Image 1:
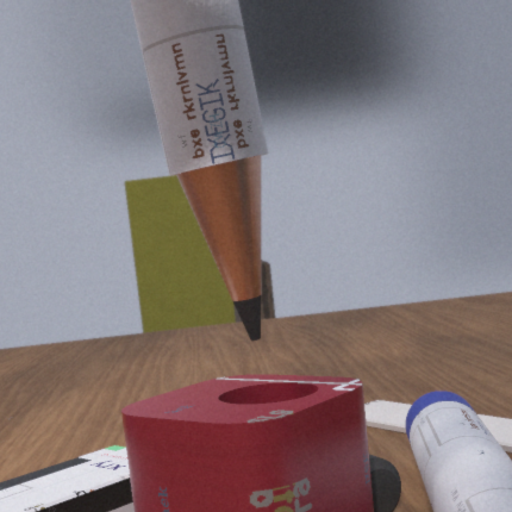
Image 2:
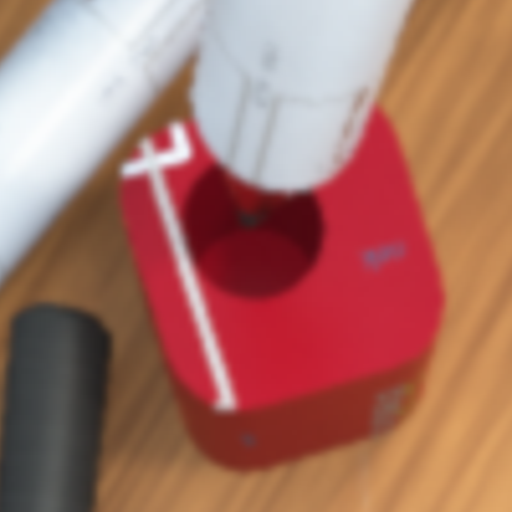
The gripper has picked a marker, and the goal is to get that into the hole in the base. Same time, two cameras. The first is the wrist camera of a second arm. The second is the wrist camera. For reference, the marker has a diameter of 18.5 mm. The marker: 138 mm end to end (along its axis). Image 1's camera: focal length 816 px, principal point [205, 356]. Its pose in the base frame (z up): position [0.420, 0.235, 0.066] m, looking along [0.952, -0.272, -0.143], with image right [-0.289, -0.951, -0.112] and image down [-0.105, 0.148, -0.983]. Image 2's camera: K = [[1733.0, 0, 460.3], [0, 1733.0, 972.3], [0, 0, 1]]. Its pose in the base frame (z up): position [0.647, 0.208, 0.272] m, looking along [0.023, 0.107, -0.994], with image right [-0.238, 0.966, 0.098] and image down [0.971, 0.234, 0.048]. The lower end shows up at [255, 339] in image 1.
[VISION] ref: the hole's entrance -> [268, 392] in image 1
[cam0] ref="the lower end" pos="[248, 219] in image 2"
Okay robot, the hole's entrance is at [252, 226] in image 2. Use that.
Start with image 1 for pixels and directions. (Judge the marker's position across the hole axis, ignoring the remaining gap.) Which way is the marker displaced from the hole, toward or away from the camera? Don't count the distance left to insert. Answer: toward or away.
away
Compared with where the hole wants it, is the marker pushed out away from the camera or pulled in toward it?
Pushed out
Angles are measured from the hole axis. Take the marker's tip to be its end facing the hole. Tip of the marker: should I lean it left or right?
Left.
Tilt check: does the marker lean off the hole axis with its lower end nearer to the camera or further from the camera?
further
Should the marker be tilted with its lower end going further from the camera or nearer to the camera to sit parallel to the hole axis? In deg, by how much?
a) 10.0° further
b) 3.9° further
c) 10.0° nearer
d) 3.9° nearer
d
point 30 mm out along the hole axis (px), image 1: [251, 233]
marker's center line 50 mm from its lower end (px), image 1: [198, 70]
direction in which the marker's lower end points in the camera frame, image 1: [0.21, 0.96, 0.20]
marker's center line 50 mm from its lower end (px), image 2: [298, 28]
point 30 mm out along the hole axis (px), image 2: [247, 127]
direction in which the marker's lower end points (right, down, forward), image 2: [-0.22, -0.05, 0.97]
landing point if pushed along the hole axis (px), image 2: [250, 248]
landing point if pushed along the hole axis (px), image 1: [261, 390]
